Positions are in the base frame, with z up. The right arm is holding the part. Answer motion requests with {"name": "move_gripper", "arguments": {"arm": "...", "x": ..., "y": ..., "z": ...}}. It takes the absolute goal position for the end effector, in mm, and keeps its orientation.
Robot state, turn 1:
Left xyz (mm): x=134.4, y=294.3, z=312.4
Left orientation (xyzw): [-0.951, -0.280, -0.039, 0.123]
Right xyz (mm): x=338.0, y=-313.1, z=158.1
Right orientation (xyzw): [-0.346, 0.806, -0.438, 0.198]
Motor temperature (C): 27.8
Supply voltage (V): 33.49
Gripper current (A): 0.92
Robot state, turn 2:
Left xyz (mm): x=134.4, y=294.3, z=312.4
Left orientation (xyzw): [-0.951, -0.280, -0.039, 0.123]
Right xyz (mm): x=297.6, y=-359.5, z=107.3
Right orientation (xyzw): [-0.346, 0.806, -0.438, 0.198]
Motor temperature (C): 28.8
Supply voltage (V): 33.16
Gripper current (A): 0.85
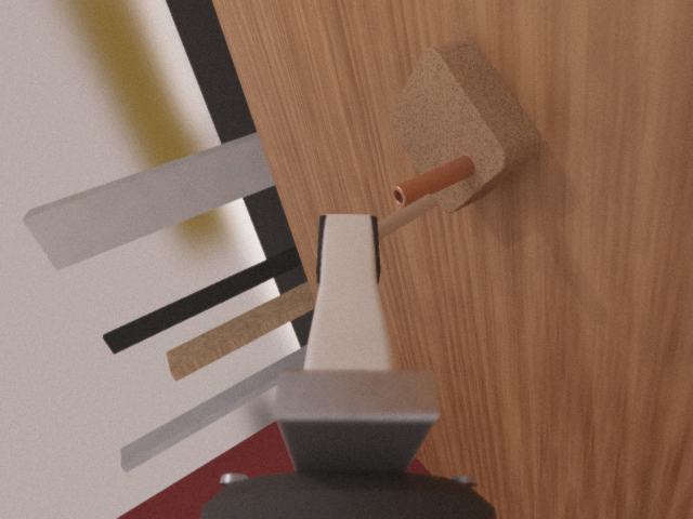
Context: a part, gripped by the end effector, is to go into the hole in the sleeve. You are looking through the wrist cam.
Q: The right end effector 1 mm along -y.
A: {"name": "move_gripper", "arguments": {"arm": "right", "x": 297.6, "y": -360.5, "z": 107.3}}
